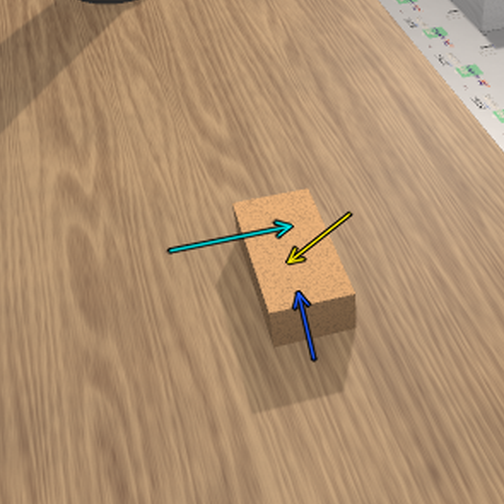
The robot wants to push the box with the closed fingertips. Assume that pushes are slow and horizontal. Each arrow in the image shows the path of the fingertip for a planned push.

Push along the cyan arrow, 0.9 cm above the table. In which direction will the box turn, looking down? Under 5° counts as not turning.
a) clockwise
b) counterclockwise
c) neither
a
